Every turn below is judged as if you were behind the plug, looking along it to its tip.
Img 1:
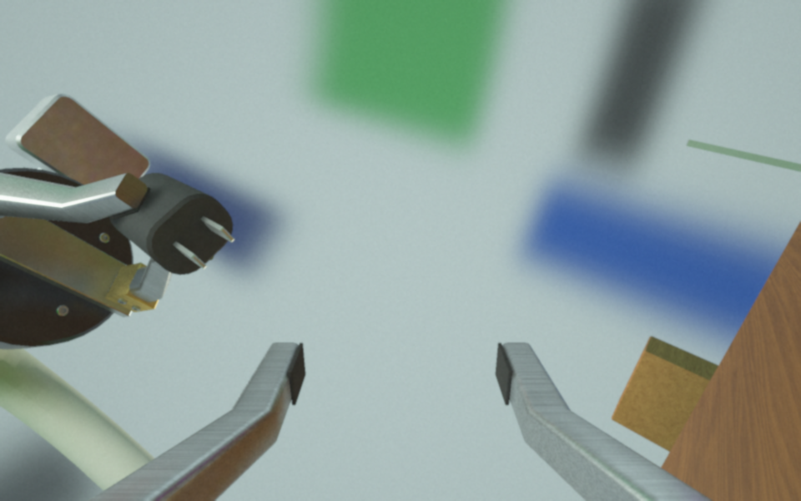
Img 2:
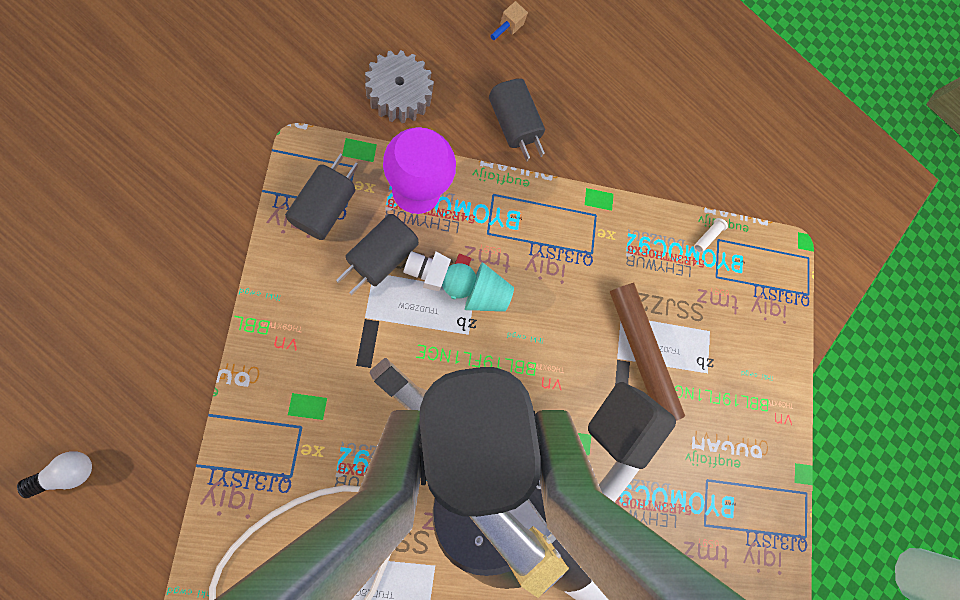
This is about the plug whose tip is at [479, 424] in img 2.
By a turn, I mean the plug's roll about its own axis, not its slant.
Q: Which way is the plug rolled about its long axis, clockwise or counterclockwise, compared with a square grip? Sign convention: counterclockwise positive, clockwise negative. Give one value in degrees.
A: 8
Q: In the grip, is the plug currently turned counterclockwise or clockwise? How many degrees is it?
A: 8 degrees counterclockwise
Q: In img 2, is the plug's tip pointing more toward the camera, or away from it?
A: away
